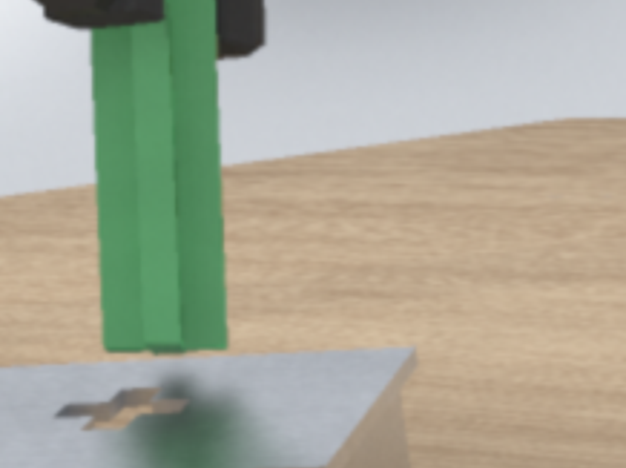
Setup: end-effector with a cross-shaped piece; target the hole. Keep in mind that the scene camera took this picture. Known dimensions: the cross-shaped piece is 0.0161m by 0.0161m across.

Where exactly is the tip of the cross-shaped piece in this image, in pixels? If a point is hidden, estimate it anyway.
(166, 350)

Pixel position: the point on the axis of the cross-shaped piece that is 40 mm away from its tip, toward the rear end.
(153, 45)

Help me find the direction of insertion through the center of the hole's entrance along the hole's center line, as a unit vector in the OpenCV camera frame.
[0.09, 0.92, 0.39]

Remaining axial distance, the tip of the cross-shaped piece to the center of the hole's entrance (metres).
0.004 m

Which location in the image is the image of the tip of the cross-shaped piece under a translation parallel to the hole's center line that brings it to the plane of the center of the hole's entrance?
(171, 380)

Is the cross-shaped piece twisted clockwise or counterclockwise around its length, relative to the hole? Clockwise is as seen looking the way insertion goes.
counterclockwise

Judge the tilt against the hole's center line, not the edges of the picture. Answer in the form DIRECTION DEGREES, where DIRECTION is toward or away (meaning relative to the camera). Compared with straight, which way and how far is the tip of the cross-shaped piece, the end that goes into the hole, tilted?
toward 20

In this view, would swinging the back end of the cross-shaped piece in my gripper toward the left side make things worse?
No

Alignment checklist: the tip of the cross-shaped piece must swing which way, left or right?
right

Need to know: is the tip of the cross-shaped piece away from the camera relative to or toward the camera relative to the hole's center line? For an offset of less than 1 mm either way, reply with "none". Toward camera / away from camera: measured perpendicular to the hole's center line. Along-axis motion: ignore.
away

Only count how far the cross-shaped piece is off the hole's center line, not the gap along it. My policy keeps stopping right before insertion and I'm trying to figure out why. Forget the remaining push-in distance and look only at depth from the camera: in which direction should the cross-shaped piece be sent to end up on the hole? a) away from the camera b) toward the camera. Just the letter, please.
b

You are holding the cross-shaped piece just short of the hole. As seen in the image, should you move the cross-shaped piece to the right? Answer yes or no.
No

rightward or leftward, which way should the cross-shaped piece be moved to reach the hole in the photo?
leftward
